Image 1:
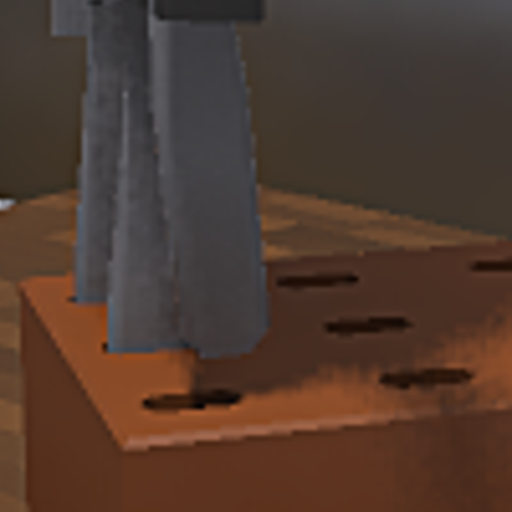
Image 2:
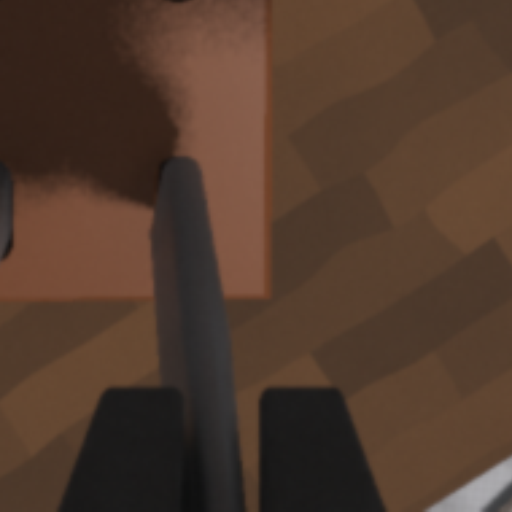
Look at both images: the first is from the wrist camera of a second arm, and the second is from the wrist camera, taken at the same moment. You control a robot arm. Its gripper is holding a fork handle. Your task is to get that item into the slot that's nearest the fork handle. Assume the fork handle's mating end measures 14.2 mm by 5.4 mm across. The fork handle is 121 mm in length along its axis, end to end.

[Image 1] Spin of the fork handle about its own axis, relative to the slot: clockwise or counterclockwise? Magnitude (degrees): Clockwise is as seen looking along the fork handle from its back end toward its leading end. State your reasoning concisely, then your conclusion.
Across its leading end, its midline runs from [200, 355] to [254, 348]
Matched to the slot, that would run from [201, 357] to [253, 346]
So it's rolled about 12° clockwise
So: clockwise, 12°

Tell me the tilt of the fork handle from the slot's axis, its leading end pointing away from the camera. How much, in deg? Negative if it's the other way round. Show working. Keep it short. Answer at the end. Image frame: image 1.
If it were straight, the fork handle would be seen about 71° from end-on
It's seen about 65° from end-on
Its back end leans 71 - 65 = 6° towards the camera, so its leading end points away from the camera
So: 6

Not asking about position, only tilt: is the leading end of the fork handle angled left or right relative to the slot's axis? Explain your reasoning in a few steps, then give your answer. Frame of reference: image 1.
Leading end at [227, 351]
50 mm back along its center line: [193, 40]
If it were straight, that would be at [227, 30]
The difference has a component of 34.1 px left
At about 6.85 px/mm, that's 34.1 / 6.85 = 5.0 mm
Its back end leans asin(5.0 / 50) = 6° that way, so its leading end points right
So: right

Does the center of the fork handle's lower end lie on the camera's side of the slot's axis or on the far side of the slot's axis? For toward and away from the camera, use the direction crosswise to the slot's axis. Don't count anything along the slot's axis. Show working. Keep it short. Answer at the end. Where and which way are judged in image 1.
Image 1: leading end at [227, 351], slot at [192, 400]
Image 2: leading end at [174, 189], slot at [178, 209]
Let g be the gap along the axis, d the offset away from image 1's camera, and s the offset to the right in image 1
s ≈ 5.4 mm
In image 1 it looks 7.6 mm out along the axis: 0.94 g + 0.35 d = 7.6
In image 2 it looks -0.7 mm across the axis (right is positive): -0.97 d + 0.23 s = -0.7
Solving: g = 7.3 mm, d = 2.0 mm
So: far side
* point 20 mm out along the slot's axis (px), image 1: [192, 278]
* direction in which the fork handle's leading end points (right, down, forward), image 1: [0.08, 0.90, 0.43]
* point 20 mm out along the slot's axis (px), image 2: [176, 266]
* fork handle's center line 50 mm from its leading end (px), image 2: [203, 430]
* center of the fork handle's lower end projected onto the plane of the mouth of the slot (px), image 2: [174, 171]
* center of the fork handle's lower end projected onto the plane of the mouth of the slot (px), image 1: [227, 396]
